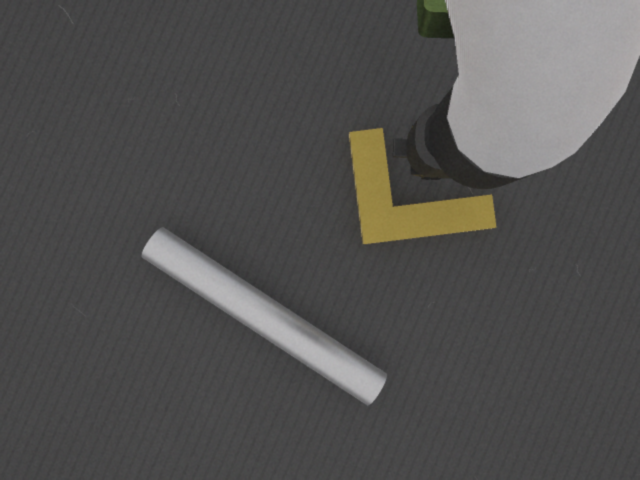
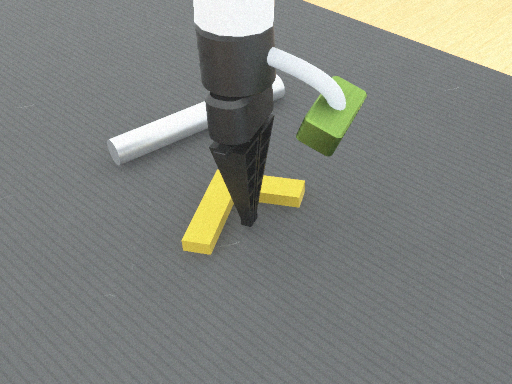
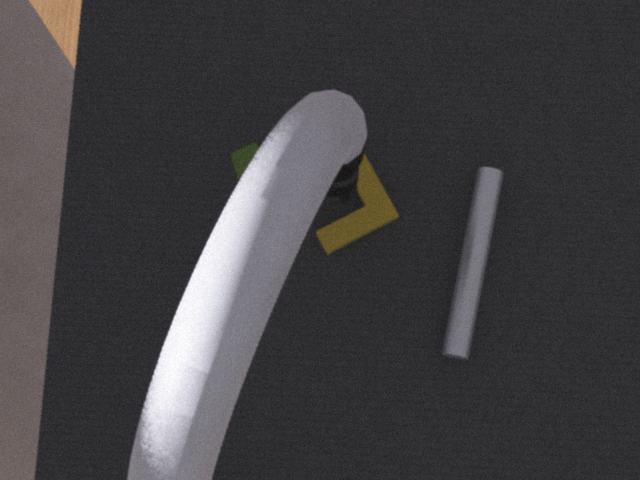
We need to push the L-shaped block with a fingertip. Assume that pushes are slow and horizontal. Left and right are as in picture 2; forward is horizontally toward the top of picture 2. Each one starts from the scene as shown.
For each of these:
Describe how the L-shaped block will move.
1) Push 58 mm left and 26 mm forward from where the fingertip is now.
It slides, and turns clockwise by about 30° (seen from above).
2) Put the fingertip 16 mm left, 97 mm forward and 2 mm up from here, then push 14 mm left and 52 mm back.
It slides, and turns counterclockwise by about 20° (seen from above).
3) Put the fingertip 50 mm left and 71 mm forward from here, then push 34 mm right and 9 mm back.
It slides, and turns clockwise by about 15° (seen from above).
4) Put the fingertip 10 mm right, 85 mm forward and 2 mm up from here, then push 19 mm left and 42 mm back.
It slides along with almost no turn.
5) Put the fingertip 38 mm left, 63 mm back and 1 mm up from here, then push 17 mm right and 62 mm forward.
It slides along with almost no turn.
